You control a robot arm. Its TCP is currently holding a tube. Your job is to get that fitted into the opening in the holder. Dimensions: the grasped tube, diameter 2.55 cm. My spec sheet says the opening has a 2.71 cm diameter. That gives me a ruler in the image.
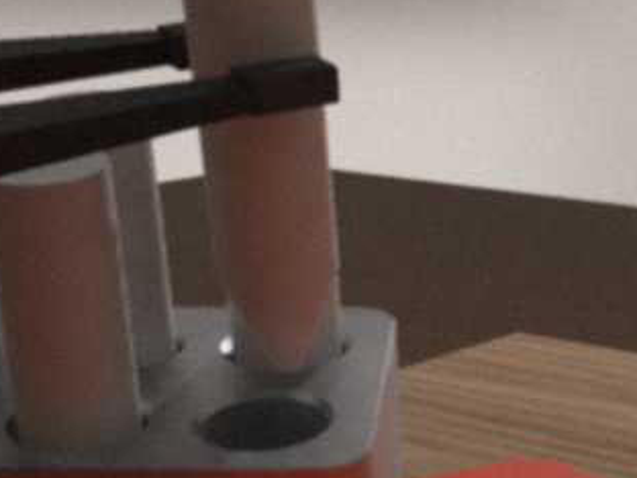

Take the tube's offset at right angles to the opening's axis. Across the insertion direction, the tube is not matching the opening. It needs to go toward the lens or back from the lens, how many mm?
Toward the lens, 3.2 mm.

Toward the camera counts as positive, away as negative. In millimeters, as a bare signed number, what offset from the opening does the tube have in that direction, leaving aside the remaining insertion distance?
-3.2

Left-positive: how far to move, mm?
6.1 mm

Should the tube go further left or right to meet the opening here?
left
